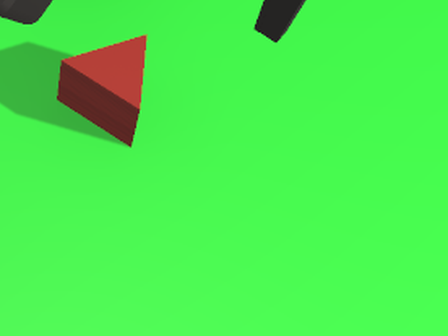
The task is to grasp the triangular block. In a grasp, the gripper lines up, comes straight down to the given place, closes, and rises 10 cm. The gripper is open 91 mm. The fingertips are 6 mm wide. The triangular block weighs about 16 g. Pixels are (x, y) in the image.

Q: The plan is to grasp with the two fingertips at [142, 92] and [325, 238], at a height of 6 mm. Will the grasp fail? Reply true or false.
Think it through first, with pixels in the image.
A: Way in: a finger hits the triangular block at [143, 61].
Answer: true
